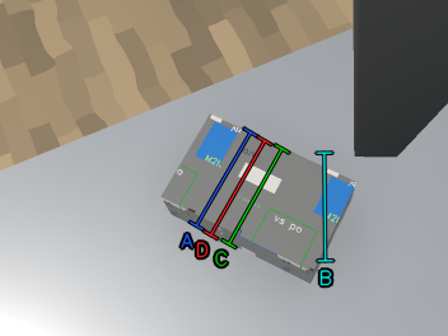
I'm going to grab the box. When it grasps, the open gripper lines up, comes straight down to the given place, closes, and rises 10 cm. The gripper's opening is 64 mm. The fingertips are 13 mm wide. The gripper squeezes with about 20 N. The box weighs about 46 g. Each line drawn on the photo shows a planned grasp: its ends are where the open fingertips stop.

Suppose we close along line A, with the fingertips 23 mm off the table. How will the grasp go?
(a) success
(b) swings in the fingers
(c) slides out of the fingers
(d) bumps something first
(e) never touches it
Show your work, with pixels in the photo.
Open fingertips: (196, 225) and (250, 132)
Way in: clear.
The fingers overlap it by 13 mm from their tips.
Width at the pads: 55 mm
Once gripped, the pads press on it head-on.
Weight: about 46 g
Center of mass: (260, 198), 24 mm horizontally from the middle of where it's gripped
The pads can hold that.
Answer: a
